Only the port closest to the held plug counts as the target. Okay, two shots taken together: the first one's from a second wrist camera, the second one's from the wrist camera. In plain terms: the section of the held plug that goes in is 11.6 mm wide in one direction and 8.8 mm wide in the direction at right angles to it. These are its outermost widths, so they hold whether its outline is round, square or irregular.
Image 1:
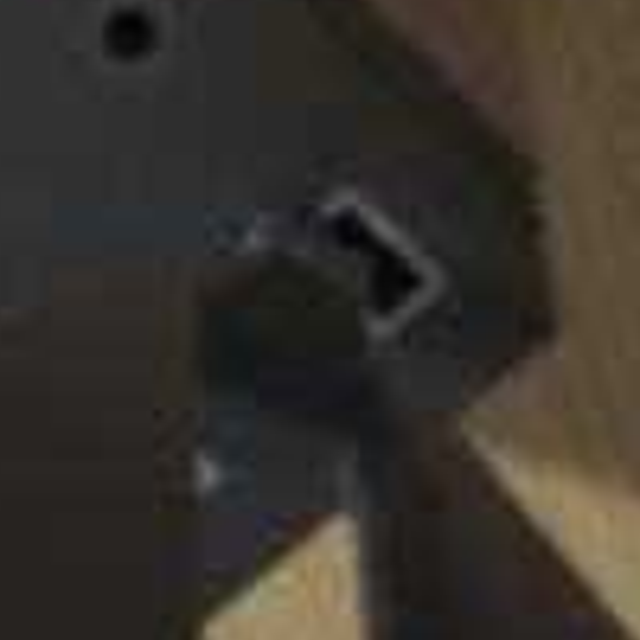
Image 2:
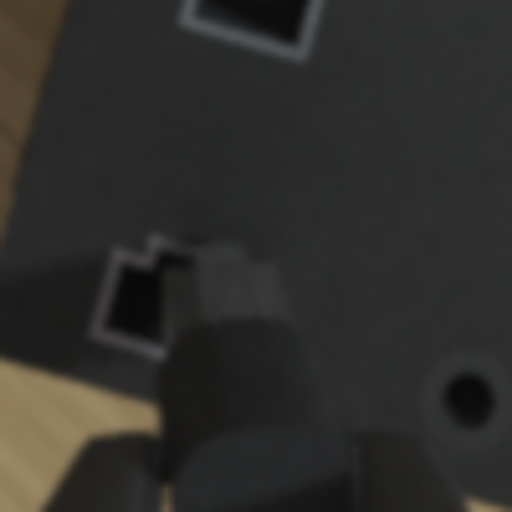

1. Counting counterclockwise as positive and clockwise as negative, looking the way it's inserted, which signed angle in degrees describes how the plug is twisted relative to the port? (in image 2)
16.6°

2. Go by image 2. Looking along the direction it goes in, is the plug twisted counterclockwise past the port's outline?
Yes.

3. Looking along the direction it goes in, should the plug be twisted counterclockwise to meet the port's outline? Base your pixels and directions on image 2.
No.

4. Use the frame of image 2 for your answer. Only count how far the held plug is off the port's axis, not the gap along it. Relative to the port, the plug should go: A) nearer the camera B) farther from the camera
B

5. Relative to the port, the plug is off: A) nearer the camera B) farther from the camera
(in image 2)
A

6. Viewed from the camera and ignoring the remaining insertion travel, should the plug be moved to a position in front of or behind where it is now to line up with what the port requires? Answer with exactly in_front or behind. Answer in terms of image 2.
behind

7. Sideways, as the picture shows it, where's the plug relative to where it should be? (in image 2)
Too far right

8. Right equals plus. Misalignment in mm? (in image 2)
5.5 mm

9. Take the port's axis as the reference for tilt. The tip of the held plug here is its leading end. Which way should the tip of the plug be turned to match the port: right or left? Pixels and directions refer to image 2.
Right

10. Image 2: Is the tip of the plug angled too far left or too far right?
Too far left
